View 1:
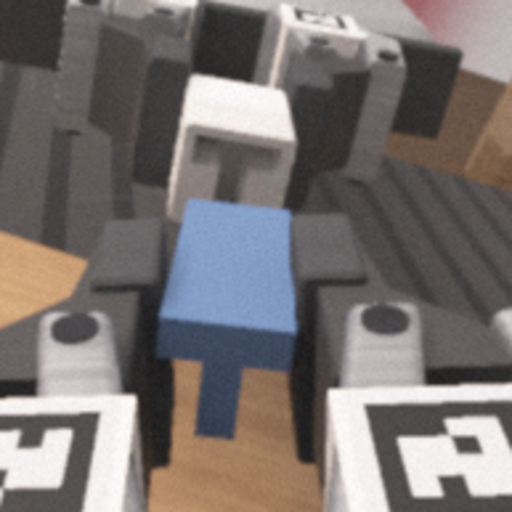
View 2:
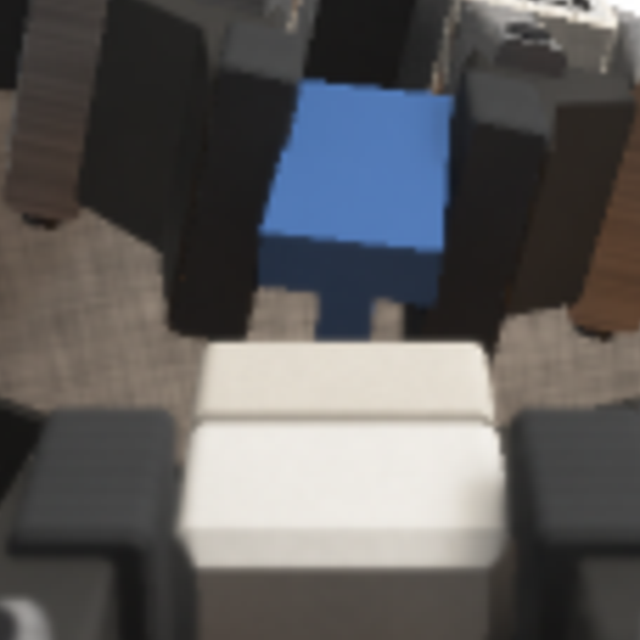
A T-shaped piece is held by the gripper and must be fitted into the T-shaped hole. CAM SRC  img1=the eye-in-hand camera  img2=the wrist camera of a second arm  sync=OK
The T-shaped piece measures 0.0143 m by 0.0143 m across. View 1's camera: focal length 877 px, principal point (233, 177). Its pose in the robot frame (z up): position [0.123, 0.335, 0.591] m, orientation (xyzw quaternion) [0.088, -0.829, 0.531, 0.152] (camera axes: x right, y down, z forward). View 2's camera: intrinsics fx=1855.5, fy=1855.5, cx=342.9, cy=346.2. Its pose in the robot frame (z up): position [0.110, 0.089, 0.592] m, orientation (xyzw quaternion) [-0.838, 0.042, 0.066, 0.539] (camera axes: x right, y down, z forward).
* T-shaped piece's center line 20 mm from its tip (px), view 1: (226, 319)
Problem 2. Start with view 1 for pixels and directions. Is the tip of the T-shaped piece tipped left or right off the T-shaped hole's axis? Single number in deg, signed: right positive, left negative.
3
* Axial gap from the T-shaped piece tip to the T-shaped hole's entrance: 23.8 mm
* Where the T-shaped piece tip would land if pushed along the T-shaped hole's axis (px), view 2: (343, 464)
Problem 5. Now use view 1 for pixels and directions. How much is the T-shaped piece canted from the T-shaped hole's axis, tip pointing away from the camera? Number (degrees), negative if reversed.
4
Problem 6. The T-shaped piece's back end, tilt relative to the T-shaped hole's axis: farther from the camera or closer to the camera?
Closer
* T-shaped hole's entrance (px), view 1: (231, 181)
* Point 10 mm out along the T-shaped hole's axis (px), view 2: (343, 398)
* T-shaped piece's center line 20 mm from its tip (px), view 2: (360, 217)
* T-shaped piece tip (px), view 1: (233, 250)
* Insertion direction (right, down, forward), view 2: [0.00, 0.42, -0.91]
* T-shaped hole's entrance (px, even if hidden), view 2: (343, 463)
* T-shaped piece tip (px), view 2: (343, 321)
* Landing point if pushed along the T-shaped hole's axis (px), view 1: (230, 181)
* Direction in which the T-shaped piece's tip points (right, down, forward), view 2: [-0.07, 0.48, -0.88]
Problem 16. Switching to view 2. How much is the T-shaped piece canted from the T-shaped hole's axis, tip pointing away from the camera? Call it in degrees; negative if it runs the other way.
3
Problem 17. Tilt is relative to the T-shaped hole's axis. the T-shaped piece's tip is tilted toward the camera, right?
no
